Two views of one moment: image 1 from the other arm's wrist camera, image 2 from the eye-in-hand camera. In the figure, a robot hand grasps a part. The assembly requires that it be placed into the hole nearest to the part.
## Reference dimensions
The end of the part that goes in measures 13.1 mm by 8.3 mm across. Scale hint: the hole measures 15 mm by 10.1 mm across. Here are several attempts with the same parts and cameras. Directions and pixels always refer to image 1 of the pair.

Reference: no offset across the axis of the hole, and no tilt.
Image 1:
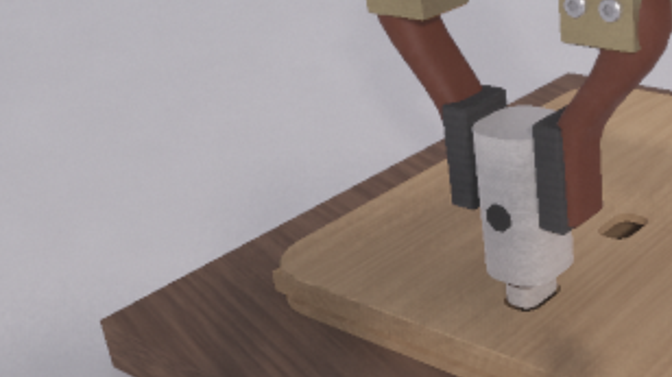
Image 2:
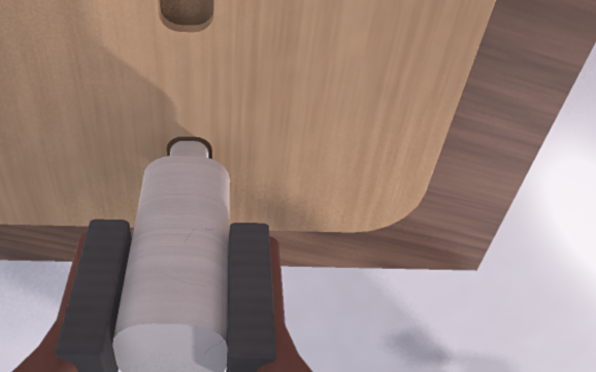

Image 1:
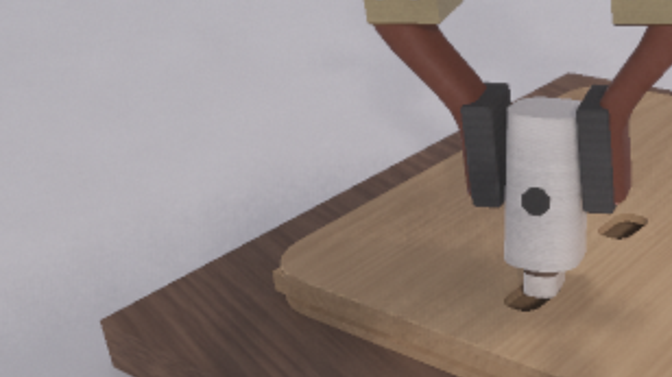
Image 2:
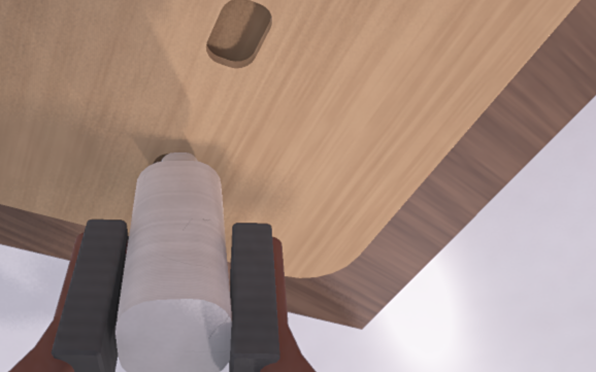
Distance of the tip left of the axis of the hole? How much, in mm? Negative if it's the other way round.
-2.9

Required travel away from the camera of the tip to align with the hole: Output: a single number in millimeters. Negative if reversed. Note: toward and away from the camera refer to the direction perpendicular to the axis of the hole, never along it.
-1.2

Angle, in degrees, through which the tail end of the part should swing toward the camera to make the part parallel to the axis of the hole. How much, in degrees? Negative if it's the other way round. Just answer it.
6.8

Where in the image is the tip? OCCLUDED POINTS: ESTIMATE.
[544, 287]

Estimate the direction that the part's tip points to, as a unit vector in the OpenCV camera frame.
[-0.03, 0.95, 0.32]

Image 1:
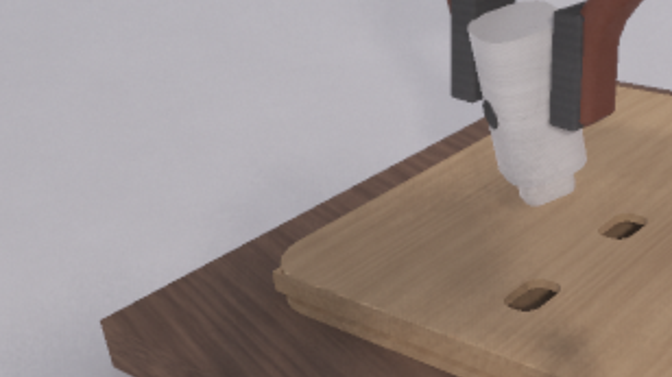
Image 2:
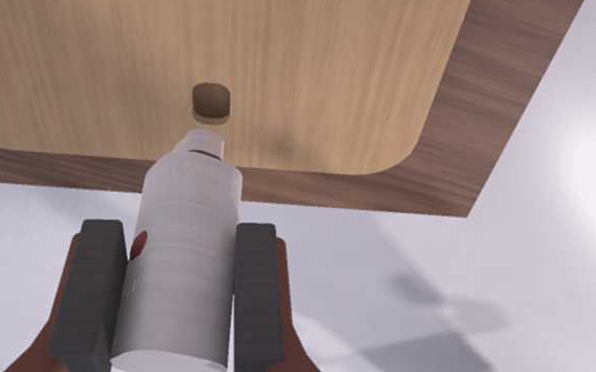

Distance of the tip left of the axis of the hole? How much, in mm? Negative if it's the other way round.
-5.5

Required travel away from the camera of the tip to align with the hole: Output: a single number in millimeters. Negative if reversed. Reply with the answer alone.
-7.7

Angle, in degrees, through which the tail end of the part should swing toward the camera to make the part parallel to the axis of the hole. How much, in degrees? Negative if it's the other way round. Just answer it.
-7.5

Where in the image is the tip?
[548, 191]

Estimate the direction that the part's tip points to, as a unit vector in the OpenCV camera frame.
[0.17, 0.82, 0.55]

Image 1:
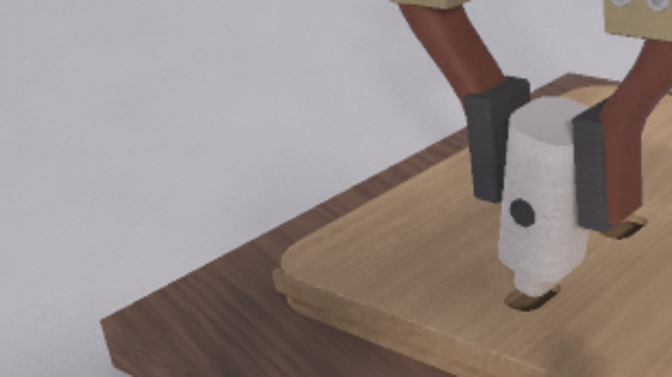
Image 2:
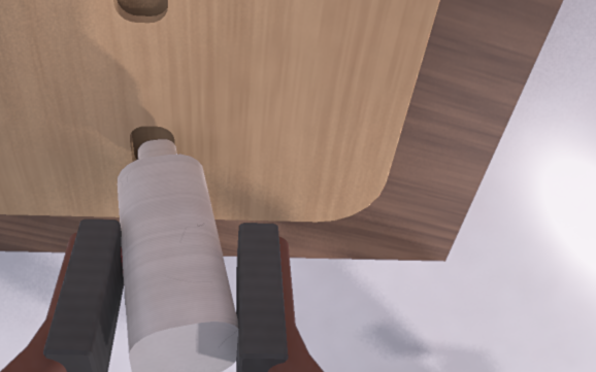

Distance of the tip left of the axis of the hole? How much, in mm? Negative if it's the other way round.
-1.8

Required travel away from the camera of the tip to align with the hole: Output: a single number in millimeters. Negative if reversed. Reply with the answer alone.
0.3

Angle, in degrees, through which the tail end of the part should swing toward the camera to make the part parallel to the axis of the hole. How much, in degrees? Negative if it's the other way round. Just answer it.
-9.2

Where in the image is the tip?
[538, 280]

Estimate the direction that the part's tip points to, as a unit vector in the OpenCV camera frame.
[-0.09, 0.82, 0.57]

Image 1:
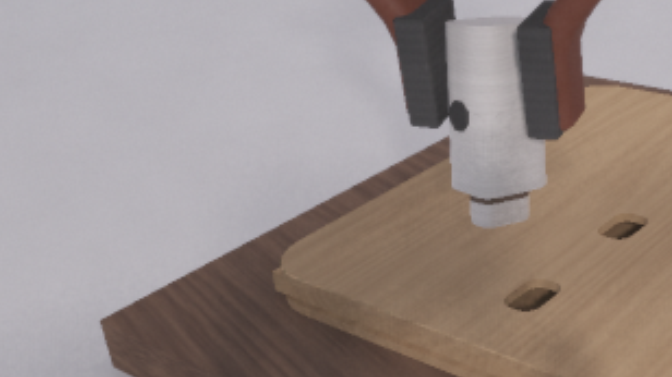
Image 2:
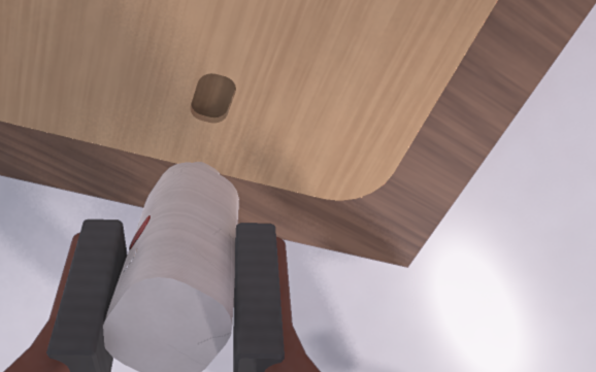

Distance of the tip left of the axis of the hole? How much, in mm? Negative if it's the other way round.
6.0

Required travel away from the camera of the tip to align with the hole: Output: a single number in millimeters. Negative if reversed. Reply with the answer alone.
6.6

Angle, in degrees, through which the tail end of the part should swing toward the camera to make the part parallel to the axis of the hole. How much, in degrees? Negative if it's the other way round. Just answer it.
10.8

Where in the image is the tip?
[500, 220]

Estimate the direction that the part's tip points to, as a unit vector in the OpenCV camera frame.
[0.02, 0.97, 0.26]

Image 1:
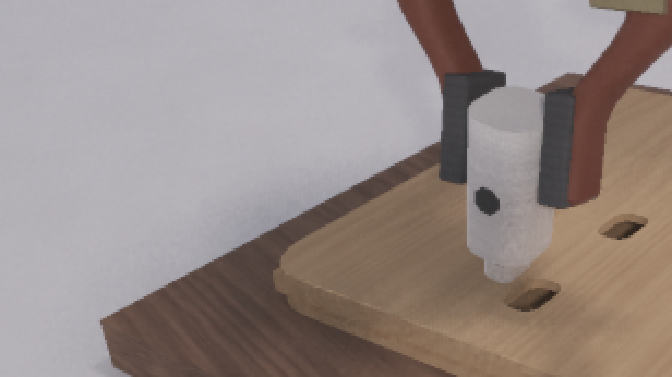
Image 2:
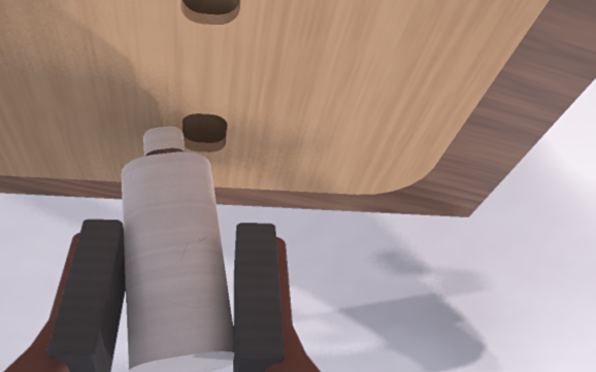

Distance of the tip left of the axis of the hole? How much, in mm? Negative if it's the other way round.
5.3

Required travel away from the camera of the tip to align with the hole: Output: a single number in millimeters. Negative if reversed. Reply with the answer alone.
-6.8

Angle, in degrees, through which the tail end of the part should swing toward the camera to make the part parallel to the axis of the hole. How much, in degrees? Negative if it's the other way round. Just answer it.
-8.6

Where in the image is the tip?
[508, 267]

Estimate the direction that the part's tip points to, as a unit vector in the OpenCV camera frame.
[-0.04, 0.83, 0.56]
